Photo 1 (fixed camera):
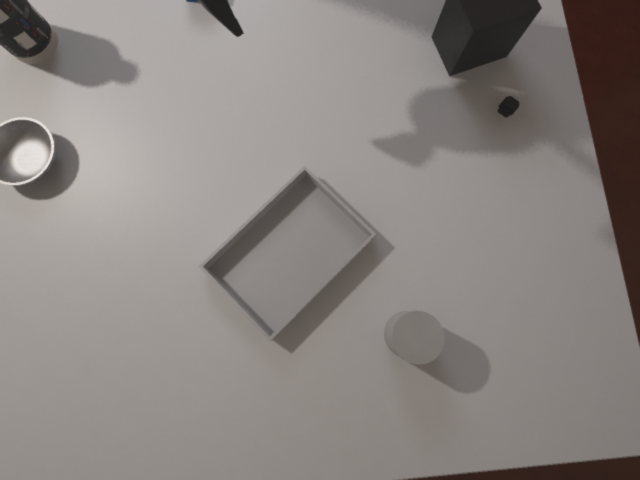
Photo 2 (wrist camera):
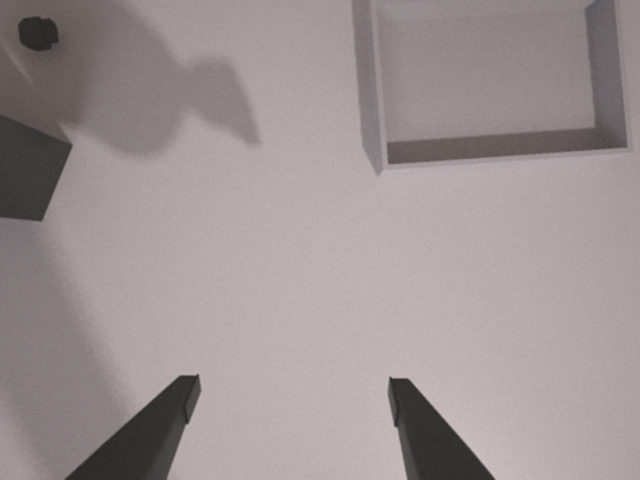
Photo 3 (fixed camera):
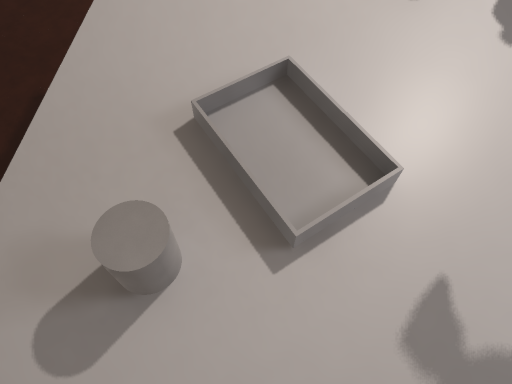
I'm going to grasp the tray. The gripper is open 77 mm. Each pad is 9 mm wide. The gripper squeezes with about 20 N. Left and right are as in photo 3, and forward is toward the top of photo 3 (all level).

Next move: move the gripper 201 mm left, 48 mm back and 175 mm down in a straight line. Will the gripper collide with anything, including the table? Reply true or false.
true
